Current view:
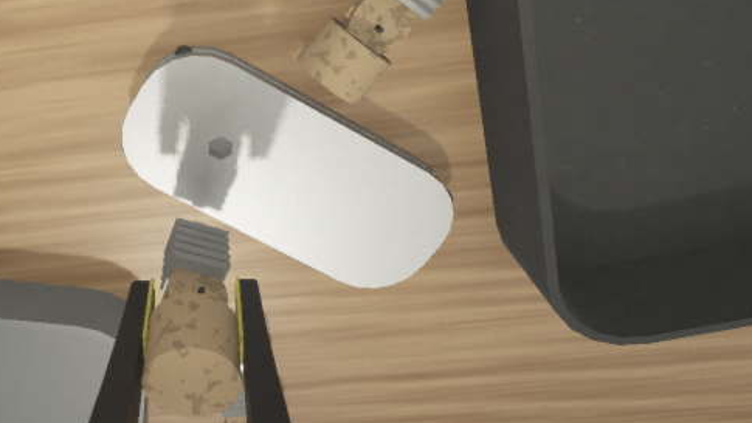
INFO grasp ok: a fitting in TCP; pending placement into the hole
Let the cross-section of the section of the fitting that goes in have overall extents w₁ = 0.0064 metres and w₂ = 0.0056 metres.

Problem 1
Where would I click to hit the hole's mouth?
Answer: [220, 148]

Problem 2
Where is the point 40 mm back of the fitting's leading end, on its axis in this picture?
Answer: [192, 367]

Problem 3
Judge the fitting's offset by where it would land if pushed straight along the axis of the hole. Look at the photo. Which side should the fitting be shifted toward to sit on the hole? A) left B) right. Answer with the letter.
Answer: B

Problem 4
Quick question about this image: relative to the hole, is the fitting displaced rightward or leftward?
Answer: It's displaced leftward.

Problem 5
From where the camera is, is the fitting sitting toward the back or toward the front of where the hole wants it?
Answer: back

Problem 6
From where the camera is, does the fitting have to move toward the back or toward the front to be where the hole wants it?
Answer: front

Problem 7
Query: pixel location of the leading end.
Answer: [196, 229]

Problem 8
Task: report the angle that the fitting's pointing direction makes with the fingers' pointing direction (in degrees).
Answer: 0°

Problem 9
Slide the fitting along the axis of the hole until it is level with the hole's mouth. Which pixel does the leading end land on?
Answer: [197, 215]

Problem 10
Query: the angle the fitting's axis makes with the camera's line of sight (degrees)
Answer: 39°

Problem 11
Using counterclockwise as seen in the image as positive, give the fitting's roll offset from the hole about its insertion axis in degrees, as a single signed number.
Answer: 11
